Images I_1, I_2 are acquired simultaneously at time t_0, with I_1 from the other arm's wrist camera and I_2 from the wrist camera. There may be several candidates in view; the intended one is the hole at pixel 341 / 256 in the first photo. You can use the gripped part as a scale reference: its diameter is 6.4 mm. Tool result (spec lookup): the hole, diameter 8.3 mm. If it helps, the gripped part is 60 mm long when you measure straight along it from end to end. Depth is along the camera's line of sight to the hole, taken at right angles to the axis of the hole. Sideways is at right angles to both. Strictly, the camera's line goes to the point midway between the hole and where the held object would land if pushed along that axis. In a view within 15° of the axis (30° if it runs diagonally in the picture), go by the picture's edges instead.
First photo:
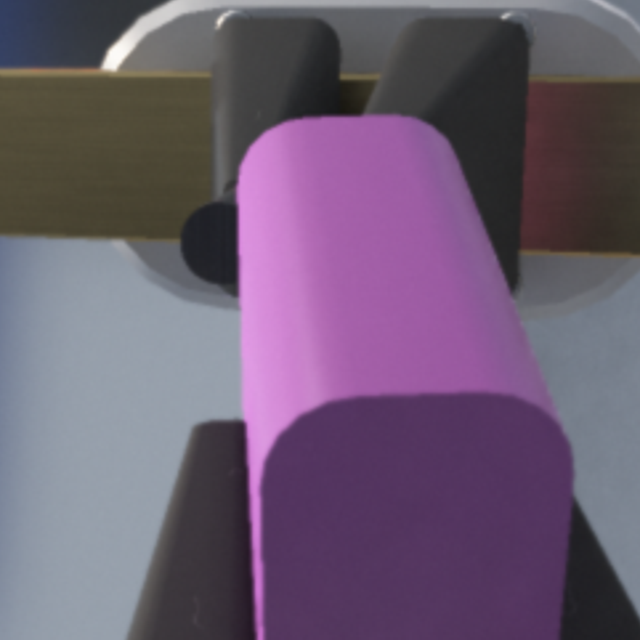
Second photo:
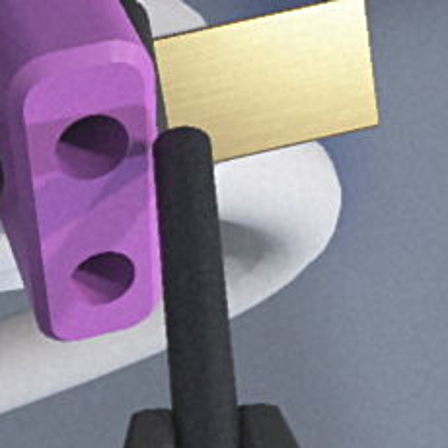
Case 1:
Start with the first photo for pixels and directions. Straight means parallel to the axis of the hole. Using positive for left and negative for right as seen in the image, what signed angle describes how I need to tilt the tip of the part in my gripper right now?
-12.0°
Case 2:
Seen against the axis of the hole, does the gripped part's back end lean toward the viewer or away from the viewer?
Away
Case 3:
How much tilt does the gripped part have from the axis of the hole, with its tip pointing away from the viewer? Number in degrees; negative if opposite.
-15.8
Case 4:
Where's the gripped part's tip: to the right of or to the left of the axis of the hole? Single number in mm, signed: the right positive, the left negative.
-9.0
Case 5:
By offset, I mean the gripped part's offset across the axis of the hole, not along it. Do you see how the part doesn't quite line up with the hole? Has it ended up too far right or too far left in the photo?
It's ended up too far left.
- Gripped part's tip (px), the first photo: (220, 243)
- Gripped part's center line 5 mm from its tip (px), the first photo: (234, 234)
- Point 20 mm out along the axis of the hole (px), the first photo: (322, 162)
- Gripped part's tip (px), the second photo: (181, 146)
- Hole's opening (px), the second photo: (92, 148)
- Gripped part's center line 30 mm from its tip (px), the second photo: (203, 394)
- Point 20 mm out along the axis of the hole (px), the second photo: (146, 267)
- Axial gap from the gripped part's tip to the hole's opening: 3.1 mm
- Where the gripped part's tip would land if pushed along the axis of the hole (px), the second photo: (172, 129)
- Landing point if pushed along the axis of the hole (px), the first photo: (220, 260)
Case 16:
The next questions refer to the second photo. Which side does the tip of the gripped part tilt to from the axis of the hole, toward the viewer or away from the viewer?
Toward
